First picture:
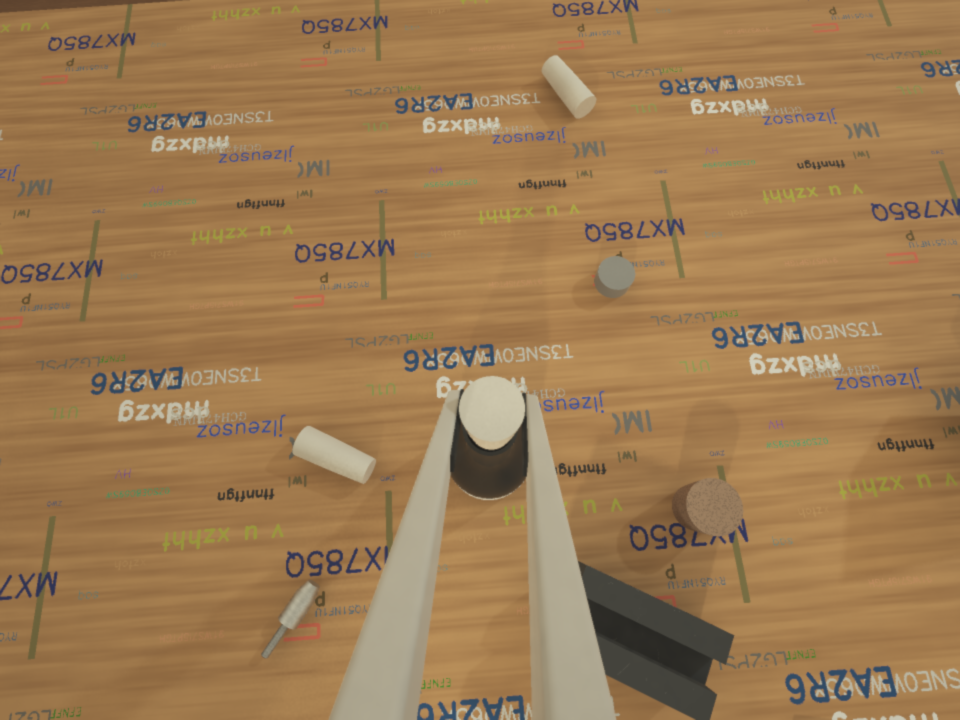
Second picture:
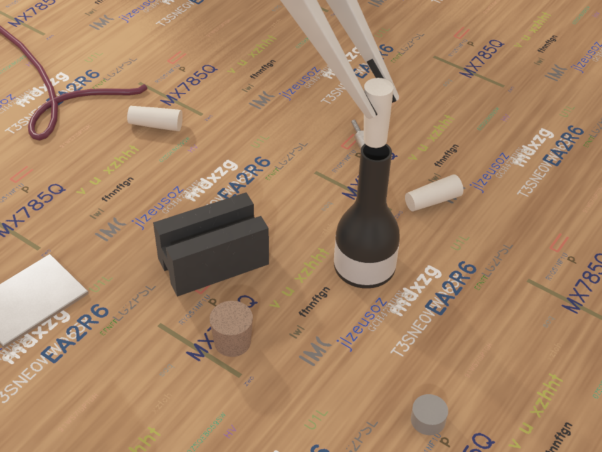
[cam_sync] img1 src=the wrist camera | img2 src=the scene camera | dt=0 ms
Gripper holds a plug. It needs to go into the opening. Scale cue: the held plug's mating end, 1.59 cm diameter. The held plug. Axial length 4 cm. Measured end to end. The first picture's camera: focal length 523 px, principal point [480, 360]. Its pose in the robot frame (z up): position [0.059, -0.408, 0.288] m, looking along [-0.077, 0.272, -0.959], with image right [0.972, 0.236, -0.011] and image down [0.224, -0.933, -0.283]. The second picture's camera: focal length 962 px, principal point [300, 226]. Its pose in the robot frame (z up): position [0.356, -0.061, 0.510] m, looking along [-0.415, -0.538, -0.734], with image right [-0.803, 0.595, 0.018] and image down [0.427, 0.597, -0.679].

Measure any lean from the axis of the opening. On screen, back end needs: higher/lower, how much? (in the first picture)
Higher, 2°

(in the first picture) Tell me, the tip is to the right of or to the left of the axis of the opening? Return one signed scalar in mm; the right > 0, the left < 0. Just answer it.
0.2

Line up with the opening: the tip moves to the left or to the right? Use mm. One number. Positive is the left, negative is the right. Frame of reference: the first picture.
0.2

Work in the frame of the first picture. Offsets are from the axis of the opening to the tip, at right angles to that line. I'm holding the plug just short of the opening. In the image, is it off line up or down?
down

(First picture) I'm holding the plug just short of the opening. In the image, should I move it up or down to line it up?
up
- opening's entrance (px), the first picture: [490, 427]
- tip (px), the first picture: [491, 428]
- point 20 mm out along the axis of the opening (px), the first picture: [490, 417]
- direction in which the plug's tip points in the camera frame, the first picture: [0.02, 0.25, 0.97]
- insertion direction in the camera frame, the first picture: [0.01, 0.28, 0.96]
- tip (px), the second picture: [375, 140]
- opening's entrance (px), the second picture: [376, 151]
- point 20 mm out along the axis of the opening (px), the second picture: [378, 126]
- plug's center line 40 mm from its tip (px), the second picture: [378, 87]
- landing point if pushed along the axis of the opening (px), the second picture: [374, 150]
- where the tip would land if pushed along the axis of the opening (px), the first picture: [490, 431]

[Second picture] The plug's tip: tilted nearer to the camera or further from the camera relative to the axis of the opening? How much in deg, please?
nearer, 1°

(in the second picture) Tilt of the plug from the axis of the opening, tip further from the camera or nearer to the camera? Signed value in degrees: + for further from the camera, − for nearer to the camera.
-1

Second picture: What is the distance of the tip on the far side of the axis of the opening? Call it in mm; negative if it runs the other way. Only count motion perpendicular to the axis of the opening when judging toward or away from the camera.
0.5
